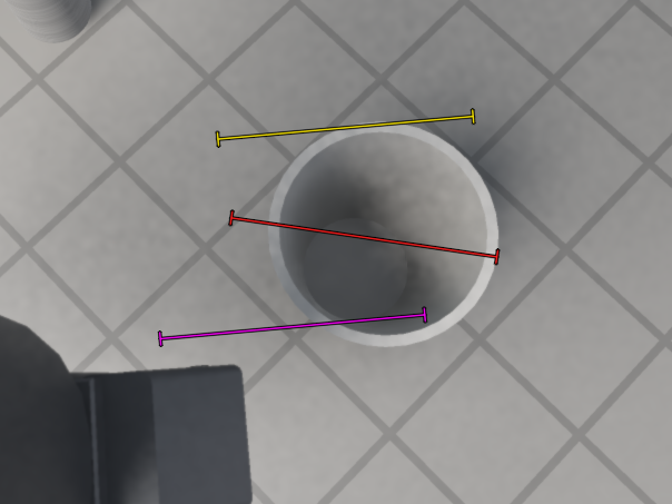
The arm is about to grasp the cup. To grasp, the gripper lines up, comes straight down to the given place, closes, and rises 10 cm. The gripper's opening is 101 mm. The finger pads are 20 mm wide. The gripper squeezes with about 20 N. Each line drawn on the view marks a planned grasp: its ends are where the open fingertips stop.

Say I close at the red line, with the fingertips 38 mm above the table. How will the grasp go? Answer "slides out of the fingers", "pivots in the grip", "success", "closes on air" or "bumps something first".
success
